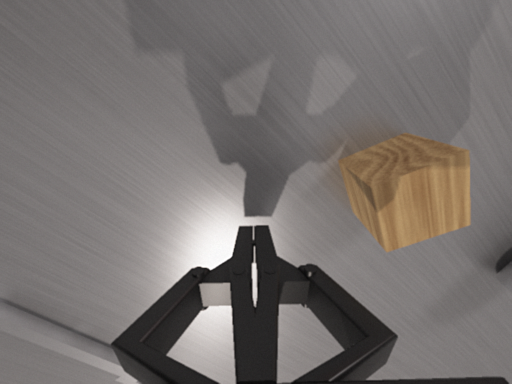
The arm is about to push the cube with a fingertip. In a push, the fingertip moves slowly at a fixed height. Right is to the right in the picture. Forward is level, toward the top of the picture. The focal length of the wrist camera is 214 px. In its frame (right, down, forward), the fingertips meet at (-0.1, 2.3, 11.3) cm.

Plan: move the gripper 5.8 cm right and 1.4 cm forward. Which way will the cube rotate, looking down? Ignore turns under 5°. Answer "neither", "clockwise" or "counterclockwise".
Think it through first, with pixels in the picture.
The push goes from (253, 234) to (369, 210).
In the picture, it goes mostly right.
The center of mass is at (396, 188). Projected to the push's height, it's at (388, 183).
The push's line passes below the center of mass.
Pushing right, below the center of mass, turns it counterclockwise.
Answer: counterclockwise

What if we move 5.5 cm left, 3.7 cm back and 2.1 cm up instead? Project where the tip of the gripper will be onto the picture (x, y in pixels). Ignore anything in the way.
(145, 321)

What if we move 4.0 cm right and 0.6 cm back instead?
(328, 242)
